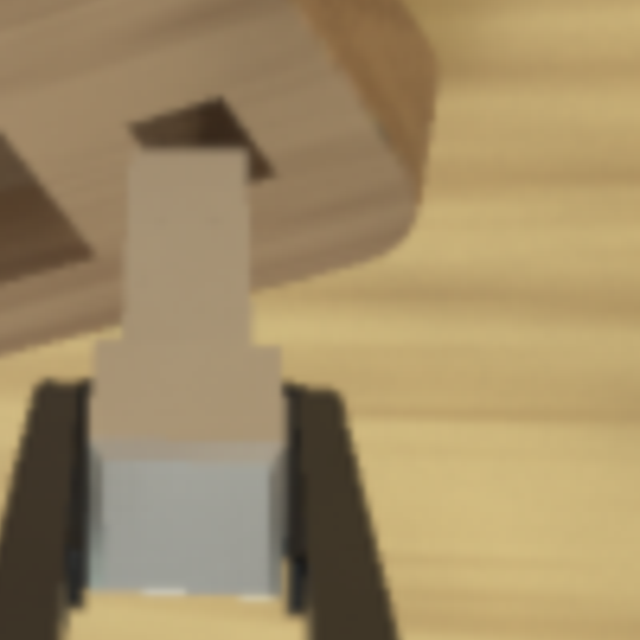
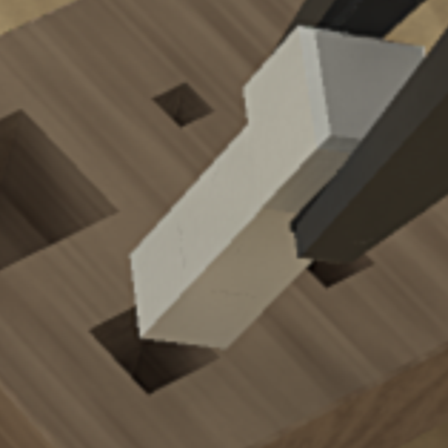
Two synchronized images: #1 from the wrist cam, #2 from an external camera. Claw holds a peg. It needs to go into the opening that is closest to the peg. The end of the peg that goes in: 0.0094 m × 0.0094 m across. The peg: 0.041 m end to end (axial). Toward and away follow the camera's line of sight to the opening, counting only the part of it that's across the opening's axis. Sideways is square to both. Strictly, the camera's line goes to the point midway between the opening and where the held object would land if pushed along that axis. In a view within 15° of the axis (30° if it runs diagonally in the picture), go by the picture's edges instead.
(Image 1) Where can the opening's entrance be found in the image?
x=201, y=150
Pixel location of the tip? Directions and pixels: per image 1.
x=187, y=197
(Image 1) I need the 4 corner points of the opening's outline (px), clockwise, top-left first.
x=124, y=125, x=222, y=96, x=279, y=175, x=182, y=203
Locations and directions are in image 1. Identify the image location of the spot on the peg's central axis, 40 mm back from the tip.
x=186, y=523
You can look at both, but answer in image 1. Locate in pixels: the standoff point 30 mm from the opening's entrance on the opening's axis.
x=131, y=429
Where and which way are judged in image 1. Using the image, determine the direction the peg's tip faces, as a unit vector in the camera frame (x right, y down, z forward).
[0.08, -0.40, 0.91]
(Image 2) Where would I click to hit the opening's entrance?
x=154, y=344
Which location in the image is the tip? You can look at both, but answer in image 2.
x=176, y=303
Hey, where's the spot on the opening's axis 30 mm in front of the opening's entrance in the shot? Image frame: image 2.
x=221, y=144
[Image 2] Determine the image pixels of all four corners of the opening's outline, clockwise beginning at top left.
x=87, y=330, x=160, y=293, x=220, y=357, x=147, y=395
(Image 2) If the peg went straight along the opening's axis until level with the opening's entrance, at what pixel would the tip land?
x=162, y=344
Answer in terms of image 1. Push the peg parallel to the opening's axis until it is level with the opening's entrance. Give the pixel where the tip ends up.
x=201, y=143
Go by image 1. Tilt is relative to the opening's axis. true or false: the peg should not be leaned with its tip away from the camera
true
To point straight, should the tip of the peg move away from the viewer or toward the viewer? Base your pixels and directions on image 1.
toward
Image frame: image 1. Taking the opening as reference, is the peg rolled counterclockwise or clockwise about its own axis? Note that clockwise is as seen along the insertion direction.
clockwise
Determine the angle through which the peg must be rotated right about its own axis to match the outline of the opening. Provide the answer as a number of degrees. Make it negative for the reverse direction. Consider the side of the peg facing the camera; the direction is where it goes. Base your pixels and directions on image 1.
-30
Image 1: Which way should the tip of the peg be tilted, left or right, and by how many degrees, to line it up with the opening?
Right, 8 degrees
